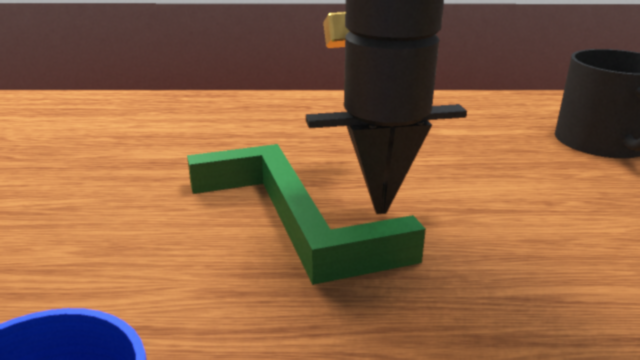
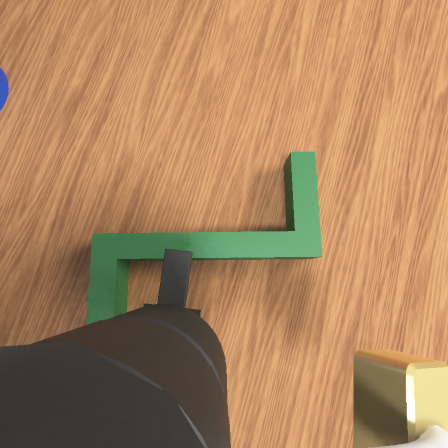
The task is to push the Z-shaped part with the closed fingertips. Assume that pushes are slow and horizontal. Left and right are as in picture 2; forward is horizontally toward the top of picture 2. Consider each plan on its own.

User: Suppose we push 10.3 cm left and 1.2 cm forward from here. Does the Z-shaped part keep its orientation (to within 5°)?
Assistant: No.

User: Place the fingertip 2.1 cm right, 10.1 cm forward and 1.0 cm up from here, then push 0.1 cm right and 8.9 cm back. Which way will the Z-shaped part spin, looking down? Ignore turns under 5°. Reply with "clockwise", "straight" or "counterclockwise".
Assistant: clockwise

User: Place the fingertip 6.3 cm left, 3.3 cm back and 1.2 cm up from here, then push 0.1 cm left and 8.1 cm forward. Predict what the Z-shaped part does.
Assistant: It slides, and turns clockwise by about 20° (seen from above).

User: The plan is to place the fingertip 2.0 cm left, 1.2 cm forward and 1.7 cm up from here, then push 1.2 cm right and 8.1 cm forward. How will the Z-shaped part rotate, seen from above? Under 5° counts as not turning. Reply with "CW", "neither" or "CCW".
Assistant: CW

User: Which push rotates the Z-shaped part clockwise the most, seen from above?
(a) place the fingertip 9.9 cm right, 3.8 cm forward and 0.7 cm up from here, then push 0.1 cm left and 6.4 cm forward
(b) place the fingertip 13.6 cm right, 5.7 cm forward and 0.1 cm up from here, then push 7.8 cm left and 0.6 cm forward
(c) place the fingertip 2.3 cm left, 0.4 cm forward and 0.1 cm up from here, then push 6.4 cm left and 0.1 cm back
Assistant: (c)

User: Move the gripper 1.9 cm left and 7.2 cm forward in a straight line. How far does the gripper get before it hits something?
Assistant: About 4.8 cm
